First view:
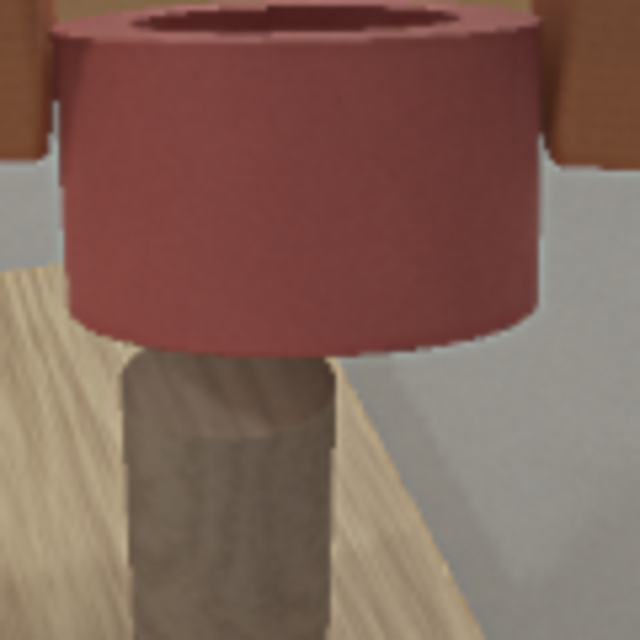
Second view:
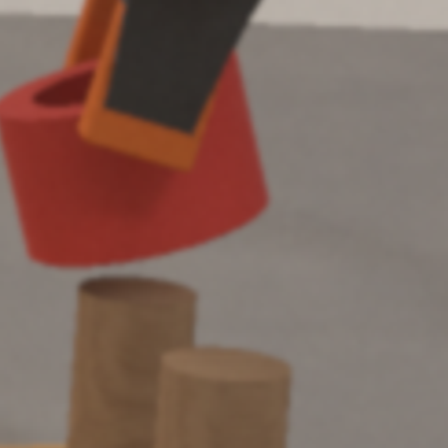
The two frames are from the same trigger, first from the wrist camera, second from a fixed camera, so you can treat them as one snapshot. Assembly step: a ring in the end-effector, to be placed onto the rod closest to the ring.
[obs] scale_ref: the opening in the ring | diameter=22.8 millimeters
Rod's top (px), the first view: (228, 379)
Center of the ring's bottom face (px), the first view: (303, 301)
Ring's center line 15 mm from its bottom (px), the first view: (297, 93)
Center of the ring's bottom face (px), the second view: (148, 226)
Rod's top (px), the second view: (137, 290)
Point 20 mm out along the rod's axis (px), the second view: (148, 141)
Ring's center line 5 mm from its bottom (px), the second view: (140, 191)
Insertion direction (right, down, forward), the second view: [-0.07, 0.99, 0.12]
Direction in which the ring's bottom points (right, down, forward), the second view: [0.23, 0.96, 0.15]
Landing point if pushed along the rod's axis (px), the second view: (144, 281)
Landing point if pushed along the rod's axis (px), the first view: (302, 388)
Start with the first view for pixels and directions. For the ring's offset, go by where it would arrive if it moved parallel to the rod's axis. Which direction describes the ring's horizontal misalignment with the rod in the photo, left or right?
Right
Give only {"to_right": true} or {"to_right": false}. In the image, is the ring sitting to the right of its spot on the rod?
{"to_right": true}
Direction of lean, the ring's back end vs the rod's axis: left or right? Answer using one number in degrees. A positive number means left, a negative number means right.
1.6
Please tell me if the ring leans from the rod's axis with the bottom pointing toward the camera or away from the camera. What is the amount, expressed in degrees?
Toward, 17.0 degrees
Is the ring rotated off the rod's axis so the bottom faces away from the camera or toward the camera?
Toward
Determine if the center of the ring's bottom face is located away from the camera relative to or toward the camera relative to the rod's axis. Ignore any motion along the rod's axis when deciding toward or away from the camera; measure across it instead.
Toward
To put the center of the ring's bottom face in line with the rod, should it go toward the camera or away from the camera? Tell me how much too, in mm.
Away, 1.2 mm
